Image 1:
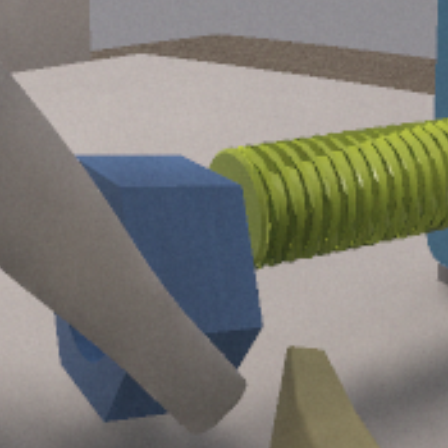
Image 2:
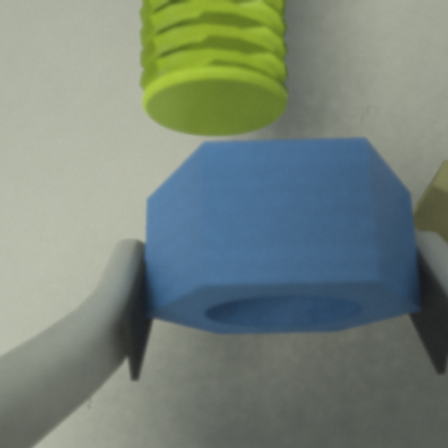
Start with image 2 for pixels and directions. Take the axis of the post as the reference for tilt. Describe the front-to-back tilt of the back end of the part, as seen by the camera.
Leaning toward the camera

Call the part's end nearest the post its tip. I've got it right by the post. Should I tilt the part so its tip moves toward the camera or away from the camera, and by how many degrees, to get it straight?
Tip toward the camera, 7°

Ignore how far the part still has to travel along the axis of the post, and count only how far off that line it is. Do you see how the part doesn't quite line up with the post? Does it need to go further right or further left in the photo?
It needs to go further left.

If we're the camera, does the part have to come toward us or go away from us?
toward us

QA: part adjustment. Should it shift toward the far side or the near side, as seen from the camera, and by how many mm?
Near side, 7 mm

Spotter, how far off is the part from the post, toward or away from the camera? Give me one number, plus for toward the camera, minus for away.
-7 mm
